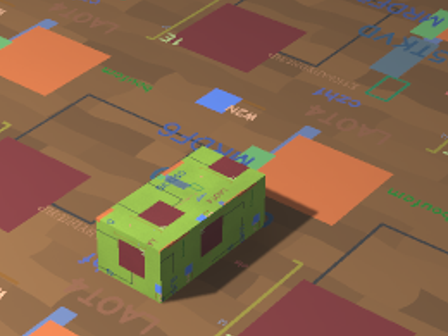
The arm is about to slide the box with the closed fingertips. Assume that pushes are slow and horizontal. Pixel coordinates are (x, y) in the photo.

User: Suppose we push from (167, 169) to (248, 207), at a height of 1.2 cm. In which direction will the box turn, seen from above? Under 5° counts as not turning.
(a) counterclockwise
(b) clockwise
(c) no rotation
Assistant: b
